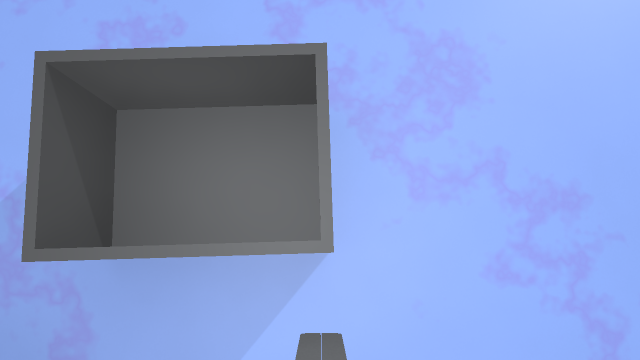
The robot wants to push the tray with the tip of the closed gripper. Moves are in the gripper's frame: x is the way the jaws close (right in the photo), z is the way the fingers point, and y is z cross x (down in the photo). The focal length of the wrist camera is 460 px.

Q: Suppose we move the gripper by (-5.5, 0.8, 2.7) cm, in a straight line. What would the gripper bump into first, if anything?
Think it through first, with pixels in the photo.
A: Path of the gripper's tip: (321, 337) to (181, 300)
Height above the table: 4.4 cm to 1.8 cm
Nothing is in the way.
Answer: Nothing

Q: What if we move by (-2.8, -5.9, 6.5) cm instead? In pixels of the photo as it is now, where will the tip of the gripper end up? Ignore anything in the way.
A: (250, 109)

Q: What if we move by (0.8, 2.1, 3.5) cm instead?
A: (339, 312)

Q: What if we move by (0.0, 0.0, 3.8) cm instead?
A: (320, 268)

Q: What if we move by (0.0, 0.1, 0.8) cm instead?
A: (321, 321)

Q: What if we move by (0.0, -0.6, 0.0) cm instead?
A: (321, 324)
